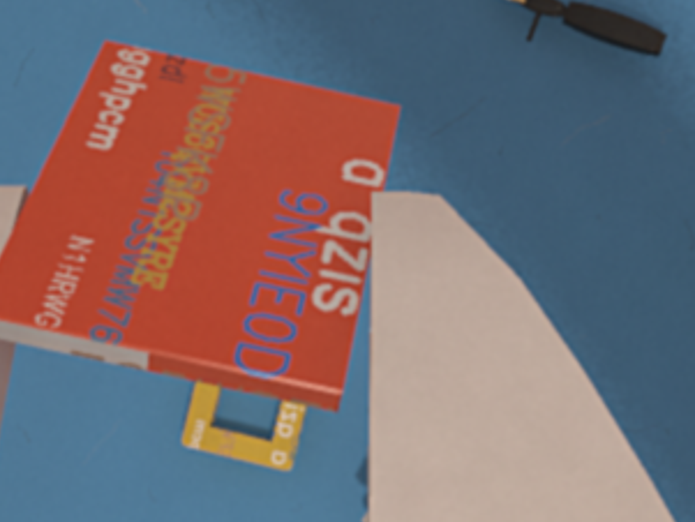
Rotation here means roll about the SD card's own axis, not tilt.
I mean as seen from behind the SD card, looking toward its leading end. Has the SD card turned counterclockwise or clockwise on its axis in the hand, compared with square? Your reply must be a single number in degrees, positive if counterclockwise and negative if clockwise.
-9
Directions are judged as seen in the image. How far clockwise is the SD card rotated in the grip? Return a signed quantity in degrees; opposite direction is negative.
+9
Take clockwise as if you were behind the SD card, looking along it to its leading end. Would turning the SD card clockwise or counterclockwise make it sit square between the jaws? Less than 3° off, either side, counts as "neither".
Counterclockwise
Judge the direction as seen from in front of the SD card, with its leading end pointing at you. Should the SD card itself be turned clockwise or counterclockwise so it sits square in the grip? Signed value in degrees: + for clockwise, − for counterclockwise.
+9
